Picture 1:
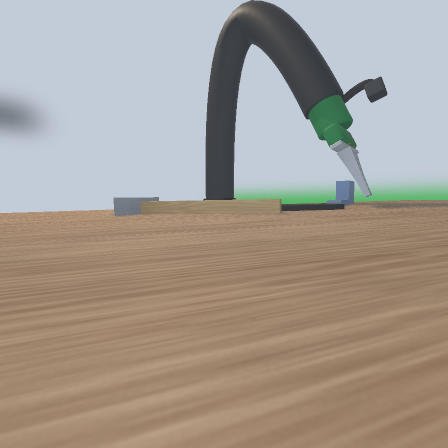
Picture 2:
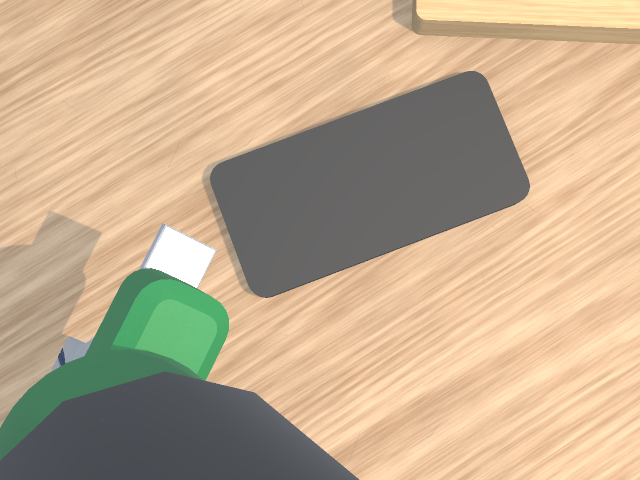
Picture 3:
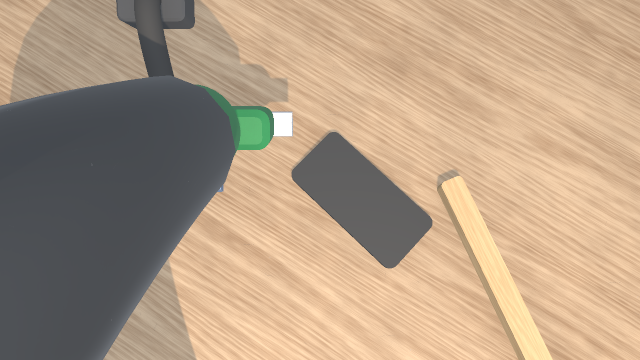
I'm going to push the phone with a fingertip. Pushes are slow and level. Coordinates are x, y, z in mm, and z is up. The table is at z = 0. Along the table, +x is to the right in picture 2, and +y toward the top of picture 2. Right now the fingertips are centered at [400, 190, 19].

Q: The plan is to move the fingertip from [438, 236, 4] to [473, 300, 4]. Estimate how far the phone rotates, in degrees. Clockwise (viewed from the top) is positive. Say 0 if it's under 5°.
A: 26
